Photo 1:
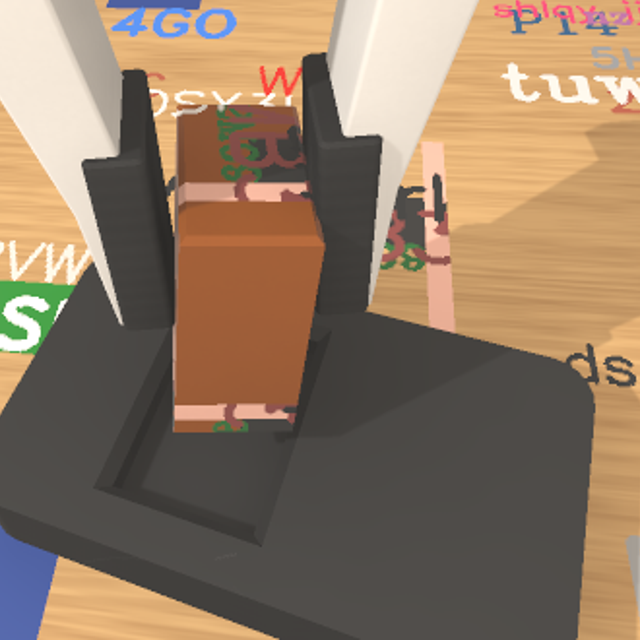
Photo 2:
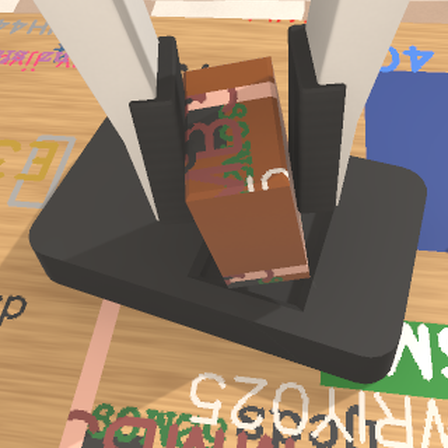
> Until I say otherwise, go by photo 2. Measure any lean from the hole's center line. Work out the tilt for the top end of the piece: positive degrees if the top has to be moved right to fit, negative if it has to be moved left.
+7°

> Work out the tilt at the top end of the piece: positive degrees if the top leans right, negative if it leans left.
-7°

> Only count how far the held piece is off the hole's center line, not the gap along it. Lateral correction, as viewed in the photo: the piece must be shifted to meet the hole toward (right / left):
Right

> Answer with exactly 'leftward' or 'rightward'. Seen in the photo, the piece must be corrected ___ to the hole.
rightward

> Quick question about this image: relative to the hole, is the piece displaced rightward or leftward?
It's displaced leftward.

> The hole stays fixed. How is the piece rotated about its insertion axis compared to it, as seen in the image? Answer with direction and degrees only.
counterclockwise 23 degrees

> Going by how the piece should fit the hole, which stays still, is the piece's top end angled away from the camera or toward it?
The top end is angled 7 degrees toward the camera.

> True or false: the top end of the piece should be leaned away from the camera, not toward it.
True

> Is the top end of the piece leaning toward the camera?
Yes

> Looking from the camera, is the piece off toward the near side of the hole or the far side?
Near side

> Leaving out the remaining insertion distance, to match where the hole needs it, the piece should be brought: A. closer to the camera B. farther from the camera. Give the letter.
B

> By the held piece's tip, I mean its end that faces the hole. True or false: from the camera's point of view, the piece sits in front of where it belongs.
True
